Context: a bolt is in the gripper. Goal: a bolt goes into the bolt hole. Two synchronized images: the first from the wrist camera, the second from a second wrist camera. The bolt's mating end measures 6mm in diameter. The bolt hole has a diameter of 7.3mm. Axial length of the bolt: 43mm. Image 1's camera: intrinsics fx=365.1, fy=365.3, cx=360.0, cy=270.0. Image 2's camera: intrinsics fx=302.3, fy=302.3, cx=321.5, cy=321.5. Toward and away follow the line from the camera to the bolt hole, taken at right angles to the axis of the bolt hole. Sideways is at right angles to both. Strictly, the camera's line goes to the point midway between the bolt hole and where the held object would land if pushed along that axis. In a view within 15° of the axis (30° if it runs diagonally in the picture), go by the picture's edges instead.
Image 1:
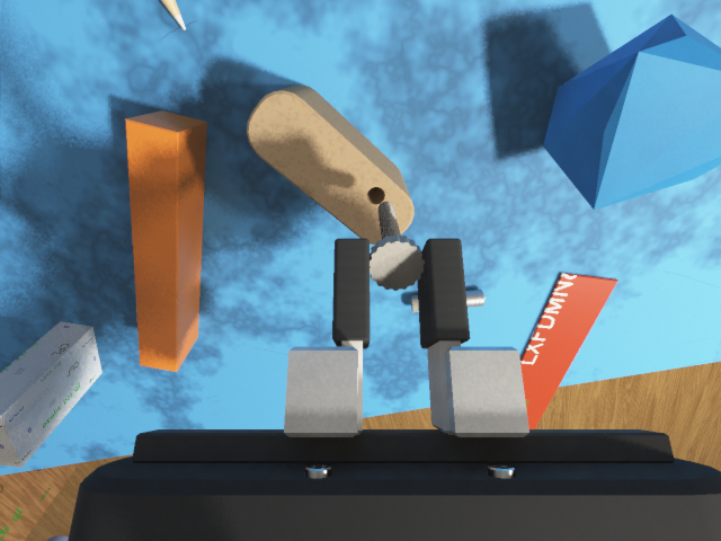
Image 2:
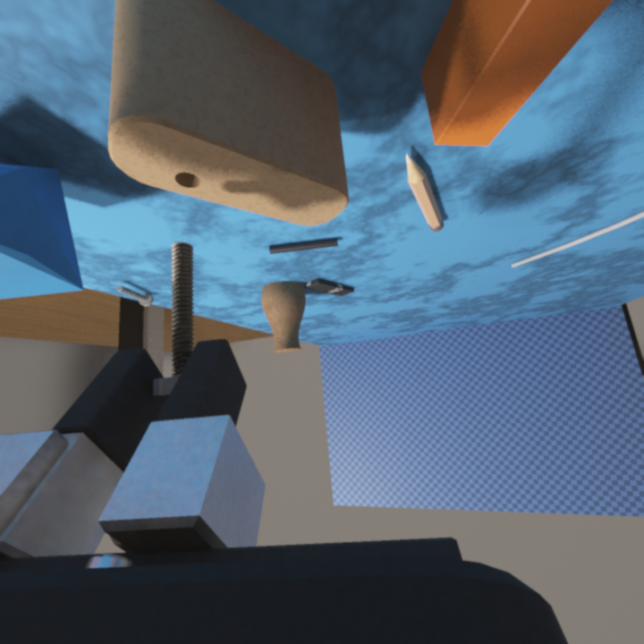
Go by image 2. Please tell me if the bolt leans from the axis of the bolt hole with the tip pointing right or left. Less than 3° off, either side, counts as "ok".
ok
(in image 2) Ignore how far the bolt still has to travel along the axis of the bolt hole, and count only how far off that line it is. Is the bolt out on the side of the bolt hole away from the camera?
Yes
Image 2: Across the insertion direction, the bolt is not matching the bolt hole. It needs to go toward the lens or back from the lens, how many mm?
Toward the lens, 3 mm.
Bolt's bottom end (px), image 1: (386, 208)
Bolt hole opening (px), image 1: (376, 195)
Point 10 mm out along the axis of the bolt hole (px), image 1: (377, 203)
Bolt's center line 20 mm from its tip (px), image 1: (390, 230)
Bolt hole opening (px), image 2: (187, 180)
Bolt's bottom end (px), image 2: (182, 246)
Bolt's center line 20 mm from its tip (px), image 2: (182, 310)
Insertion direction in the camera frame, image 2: [-0.09, -0.98, 0.20]
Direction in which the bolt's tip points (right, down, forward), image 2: [-0.09, -0.98, 0.20]
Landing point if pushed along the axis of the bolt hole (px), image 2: (182, 185)
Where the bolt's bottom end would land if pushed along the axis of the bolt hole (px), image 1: (382, 191)
